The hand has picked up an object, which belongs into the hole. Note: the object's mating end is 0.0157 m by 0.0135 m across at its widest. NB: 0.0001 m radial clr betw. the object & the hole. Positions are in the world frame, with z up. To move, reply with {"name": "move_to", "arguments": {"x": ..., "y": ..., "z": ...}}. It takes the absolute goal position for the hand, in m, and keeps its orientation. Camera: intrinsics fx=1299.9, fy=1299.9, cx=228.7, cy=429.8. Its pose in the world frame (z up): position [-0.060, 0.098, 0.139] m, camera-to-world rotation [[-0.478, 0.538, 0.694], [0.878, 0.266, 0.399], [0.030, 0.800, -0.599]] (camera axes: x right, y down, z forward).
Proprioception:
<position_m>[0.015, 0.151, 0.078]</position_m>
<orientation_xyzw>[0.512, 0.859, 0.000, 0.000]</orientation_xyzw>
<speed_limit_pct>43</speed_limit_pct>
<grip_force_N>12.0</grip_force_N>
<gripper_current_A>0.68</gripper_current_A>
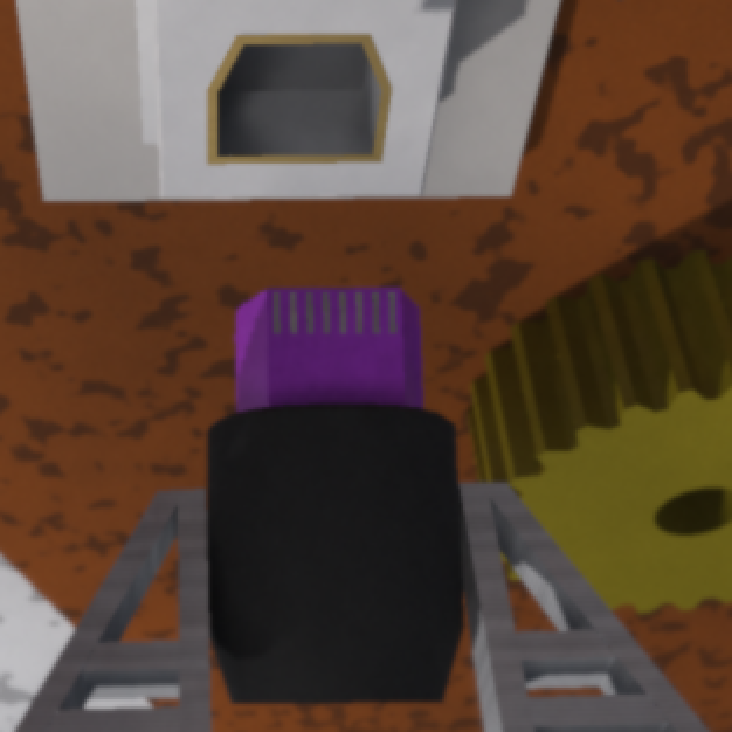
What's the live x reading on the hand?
0.015 m
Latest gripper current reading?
0.68 A
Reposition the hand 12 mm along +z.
{"name": "move_to", "arguments": {"x": 0.015, "y": 0.151, "z": 0.090}}
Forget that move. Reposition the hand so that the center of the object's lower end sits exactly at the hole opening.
{"name": "move_to", "arguments": {"x": 0.014, "y": 0.150, "z": 0.052}}
